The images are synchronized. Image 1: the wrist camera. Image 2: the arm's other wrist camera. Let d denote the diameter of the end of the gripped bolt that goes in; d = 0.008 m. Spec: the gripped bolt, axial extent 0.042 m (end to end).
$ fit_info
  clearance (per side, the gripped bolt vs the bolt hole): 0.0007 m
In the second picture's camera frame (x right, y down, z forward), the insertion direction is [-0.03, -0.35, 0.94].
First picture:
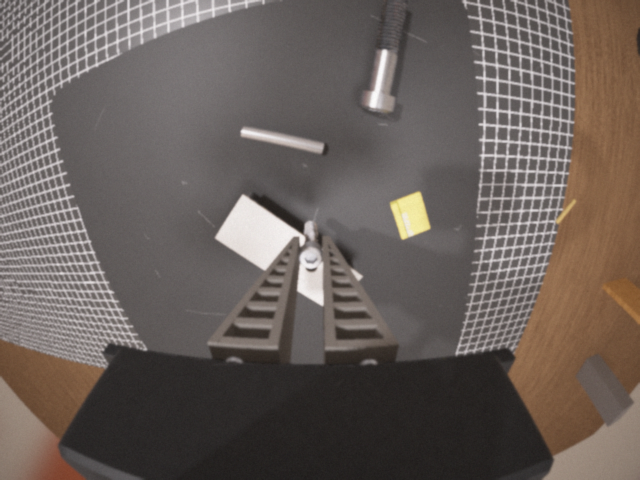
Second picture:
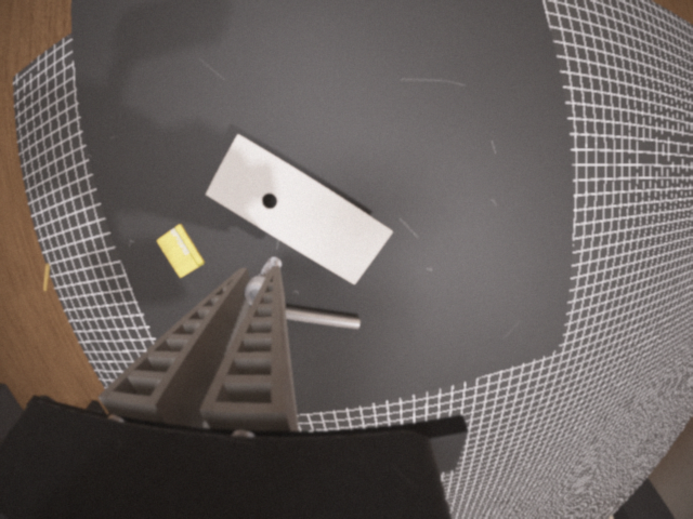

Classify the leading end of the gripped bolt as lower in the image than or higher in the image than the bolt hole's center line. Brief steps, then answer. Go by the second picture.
Tip at [274, 263], bolt hole at [269, 201]
Gap along the axis ≈ 6.6 mm
Pushed straight in, it lands at [276, 259]
Its miss has a component of 58.5 px toward the bottom of the picture
Scale that way ≈ 1.7 px/mm
Offset = 58.5 / 1.7 = 34.4 mm
Final answer: lower

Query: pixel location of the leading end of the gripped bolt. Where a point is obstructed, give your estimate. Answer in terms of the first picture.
[311, 226]

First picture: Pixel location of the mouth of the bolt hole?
[311, 267]

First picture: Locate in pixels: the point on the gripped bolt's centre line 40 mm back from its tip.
[310, 257]

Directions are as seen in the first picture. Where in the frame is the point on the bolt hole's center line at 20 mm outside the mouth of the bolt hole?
[310, 282]

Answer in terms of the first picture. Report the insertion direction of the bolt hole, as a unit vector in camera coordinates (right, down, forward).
[0.00, -0.43, 0.90]

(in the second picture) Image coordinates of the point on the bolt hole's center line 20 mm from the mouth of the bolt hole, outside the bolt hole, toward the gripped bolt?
[261, 208]

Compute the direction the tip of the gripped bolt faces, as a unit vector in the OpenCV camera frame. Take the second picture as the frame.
[-0.01, -0.33, 0.94]

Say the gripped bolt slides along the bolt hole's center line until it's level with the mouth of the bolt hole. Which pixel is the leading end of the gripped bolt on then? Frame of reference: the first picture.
[311, 222]

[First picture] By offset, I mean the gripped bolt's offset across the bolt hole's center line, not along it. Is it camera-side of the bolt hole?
Yes.

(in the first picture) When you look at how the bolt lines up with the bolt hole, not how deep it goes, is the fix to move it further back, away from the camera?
Yes

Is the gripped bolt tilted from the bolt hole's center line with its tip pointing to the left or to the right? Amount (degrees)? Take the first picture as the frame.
left, 1 degree

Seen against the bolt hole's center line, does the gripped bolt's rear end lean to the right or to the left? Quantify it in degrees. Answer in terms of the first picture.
right, 1 degree
